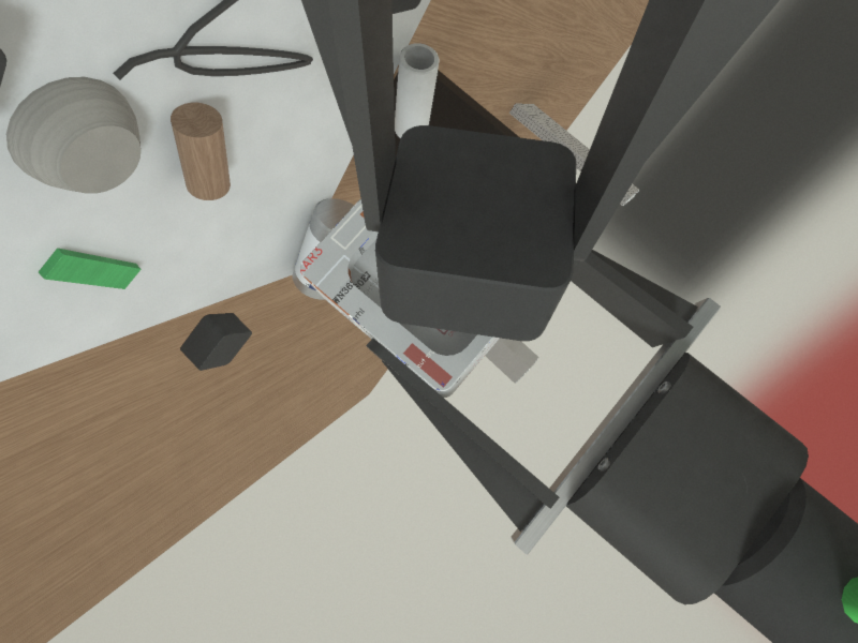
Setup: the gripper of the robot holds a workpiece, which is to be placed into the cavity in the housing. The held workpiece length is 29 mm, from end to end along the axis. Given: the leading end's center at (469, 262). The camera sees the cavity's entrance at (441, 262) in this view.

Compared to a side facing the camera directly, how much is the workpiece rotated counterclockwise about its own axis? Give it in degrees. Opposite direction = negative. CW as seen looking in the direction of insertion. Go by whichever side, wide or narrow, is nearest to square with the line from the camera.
2

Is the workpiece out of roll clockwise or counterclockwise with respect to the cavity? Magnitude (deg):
counterclockwise, 32°

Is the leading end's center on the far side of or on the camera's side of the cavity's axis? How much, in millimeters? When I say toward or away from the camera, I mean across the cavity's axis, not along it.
camera's side, 9.0 mm

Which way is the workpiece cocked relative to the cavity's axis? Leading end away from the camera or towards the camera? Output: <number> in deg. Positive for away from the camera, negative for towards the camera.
-14

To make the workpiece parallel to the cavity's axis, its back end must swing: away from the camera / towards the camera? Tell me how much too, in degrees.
towards, 14°

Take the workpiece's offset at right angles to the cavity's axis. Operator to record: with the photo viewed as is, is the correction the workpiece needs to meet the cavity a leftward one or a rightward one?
Leftward

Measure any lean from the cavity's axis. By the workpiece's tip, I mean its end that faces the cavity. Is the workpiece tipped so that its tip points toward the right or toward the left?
Its tip points toward the left.

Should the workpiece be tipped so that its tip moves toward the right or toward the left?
Its tip should move toward the right.
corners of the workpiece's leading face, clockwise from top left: (406, 193), (549, 212), (542, 343), (379, 319)
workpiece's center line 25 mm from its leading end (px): (479, 210)
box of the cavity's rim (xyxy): [337, 166, 547, 366]
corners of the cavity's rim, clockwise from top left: (433, 166), (547, 252), (450, 366), (337, 271)
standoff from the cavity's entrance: 25.0 mm
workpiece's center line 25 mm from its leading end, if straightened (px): (471, 231)
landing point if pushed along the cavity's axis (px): (467, 286)
